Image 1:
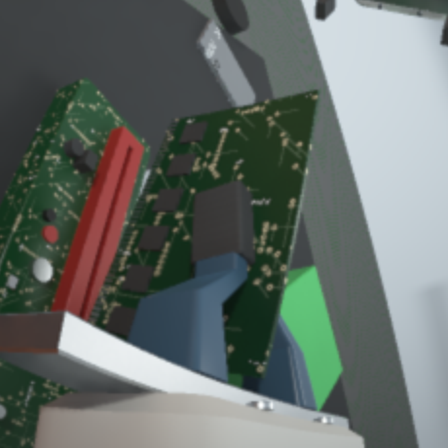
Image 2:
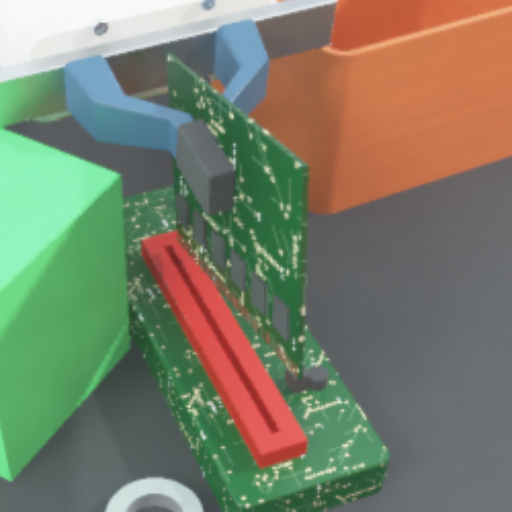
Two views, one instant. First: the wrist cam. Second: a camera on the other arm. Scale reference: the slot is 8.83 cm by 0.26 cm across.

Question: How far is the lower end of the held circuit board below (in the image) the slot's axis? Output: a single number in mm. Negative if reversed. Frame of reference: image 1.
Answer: -5.1

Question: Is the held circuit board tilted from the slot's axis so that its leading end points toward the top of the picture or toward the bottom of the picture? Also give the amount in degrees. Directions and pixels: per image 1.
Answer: 8.6° up

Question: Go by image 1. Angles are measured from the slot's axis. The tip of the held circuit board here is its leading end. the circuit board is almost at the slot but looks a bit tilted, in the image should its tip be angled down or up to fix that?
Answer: its tip should be angled down.

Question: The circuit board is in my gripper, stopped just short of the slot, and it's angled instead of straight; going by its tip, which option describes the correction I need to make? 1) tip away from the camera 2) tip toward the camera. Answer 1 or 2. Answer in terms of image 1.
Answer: 2

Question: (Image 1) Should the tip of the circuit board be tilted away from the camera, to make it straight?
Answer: No
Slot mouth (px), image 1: x=104, y=238
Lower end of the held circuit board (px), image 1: x=131, y=218
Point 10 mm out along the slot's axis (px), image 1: x=126, y=234
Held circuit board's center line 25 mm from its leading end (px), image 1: x=189, y=218
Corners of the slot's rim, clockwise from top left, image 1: x=128, y=147, x=132, y=151, x=77, y=351, x=71, y=348
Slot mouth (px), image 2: x=217, y=331
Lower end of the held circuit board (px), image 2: x=234, y=303
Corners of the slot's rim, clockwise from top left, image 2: x=164, y=247, x=172, y=245, x=278, y=427, x=270, y=429
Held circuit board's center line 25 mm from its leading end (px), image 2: x=232, y=228
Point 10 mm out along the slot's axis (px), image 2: x=218, y=307
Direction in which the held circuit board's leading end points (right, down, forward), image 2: [0.06, 0.76, 0.65]
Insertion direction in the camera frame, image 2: [0.00, 0.61, 0.79]
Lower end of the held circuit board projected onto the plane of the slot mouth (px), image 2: x=232, y=336
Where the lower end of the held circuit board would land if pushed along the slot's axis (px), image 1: x=101, y=224
